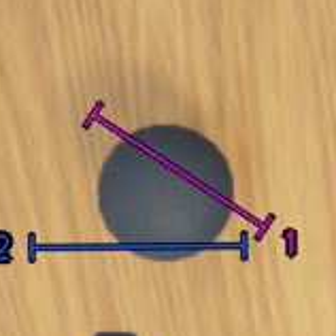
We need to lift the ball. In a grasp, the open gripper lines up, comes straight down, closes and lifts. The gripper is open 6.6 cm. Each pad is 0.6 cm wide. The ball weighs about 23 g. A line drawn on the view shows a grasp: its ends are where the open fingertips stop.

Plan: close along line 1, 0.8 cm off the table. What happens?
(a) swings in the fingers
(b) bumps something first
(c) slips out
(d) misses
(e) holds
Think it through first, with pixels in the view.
Open fingertips: (93, 114) and (264, 227)
Way in: clear.
The fingers overlap it by 3.3 cm from their tips.
Width at the pads: 4.1 cm
Once gripped, the pads press on it head-on.
Weight: about 23 g
Center of mass: (165, 192), 0.3 cm horizontally from the middle of where it's gripped
The pads can hold that.
Answer: e
